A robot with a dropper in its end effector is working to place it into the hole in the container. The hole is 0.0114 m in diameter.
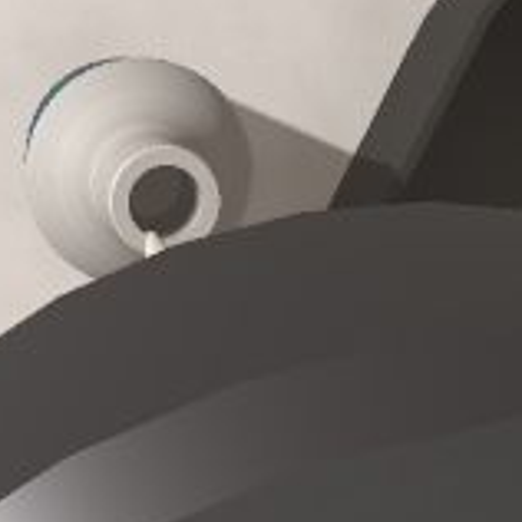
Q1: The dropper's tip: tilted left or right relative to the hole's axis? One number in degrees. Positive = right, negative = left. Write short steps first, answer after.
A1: Tip at (151,235)
10 mm back along its center line: (157,251)
If it were straight, that would be at (158,245)
The difference has a component of 0.2 px left
At about 8.31 px/mm, that's 0.2 / 8.31 = 0.0 mm
Its rear end leans asin(0.0 / 10) = 0° that way
So: 0
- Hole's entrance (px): (165,202)
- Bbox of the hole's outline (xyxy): [128, 165, 203, 239]
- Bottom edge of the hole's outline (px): (165,239)
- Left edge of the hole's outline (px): (128,202)
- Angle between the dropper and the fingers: 0 degrees
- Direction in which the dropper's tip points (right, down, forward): [0.00, -0.25, 0.97]
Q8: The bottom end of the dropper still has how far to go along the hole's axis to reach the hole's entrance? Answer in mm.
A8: Can't tell exactly from nearly end-on: probably 27 to 50 mm. A side view would settle it.
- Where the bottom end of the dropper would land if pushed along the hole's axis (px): (131,206)
